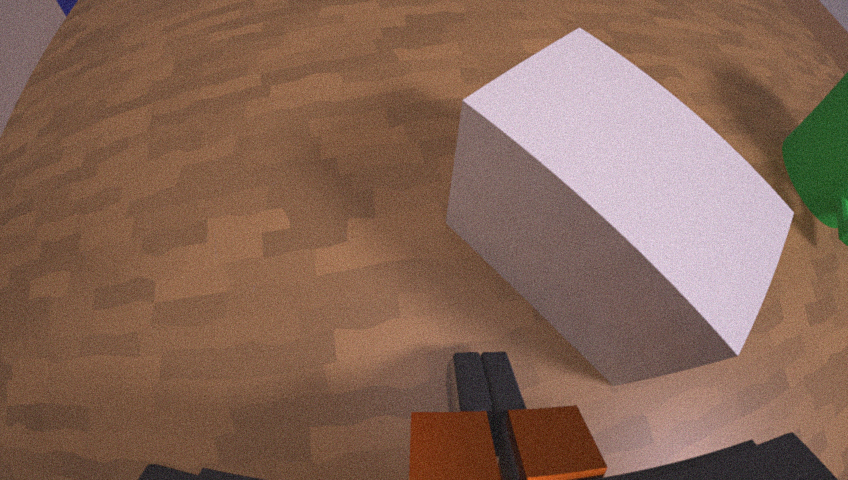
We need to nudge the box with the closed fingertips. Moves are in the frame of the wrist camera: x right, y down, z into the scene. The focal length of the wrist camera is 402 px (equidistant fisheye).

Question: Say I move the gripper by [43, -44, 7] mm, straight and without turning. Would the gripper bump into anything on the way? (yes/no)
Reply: yes

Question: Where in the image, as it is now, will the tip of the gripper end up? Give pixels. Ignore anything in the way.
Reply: [596, 240]

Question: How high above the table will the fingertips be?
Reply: 19 mm

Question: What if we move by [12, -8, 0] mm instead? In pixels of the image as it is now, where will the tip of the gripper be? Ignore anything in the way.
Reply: [515, 351]

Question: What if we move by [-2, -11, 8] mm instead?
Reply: [470, 337]

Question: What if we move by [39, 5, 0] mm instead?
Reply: [585, 382]

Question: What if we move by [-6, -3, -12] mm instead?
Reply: [462, 378]
